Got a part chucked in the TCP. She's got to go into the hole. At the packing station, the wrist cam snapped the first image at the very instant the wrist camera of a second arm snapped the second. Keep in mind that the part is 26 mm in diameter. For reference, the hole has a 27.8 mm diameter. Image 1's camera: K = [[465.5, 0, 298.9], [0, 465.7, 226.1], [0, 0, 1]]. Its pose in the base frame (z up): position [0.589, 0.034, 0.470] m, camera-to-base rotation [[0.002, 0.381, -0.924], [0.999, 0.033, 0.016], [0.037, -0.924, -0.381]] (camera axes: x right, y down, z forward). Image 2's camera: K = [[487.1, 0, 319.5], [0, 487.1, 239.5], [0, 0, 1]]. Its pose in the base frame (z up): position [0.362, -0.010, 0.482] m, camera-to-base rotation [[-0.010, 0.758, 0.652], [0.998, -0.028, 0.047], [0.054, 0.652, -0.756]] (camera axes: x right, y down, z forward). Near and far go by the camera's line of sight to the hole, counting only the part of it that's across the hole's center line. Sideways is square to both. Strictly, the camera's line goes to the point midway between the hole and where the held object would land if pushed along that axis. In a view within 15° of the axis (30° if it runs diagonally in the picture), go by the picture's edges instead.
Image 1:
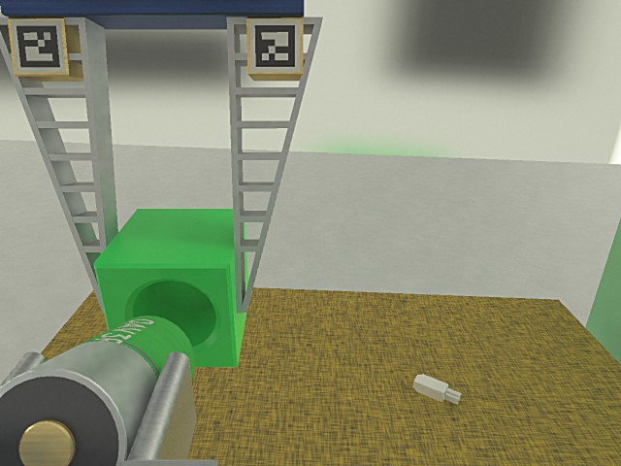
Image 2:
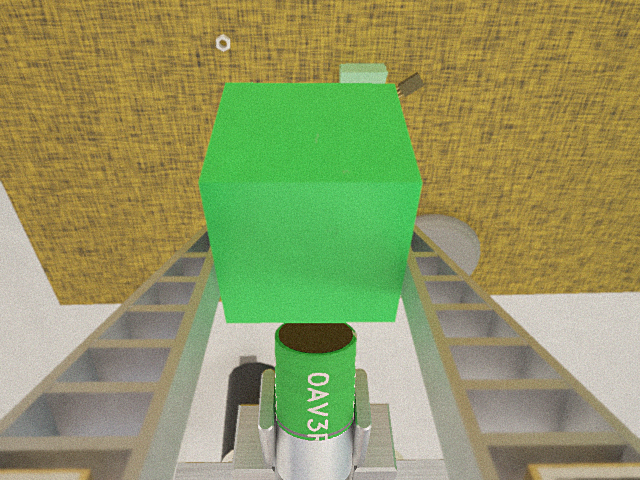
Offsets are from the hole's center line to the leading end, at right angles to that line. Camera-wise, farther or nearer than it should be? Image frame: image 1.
Nearer

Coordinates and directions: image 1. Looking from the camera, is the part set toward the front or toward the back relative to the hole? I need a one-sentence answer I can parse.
It is set toward the front.

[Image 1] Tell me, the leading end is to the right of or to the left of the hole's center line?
Left

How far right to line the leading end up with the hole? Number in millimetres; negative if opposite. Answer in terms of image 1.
1.9

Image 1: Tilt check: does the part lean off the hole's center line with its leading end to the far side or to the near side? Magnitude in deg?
Far side, 24°

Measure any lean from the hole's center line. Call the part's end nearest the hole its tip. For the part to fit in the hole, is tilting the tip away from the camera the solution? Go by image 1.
No

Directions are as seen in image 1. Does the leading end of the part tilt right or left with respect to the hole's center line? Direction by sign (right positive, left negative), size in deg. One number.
11

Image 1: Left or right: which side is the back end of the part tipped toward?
Left
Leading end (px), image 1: [148, 362]
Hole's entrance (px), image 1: [173, 319]
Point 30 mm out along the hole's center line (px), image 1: [146, 386]
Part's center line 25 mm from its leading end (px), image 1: [110, 394]
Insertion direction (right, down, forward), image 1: [0.00, -0.43, 0.90]
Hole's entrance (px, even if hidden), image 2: [315, 266]
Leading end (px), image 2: [315, 333]
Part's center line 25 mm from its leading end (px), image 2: [314, 401]
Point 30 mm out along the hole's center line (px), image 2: [315, 329]
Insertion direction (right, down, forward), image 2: [0.01, -0.73, -0.69]
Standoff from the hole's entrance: 25.7 mm
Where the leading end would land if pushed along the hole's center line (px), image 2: [316, 278]
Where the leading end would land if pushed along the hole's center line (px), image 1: [171, 307]
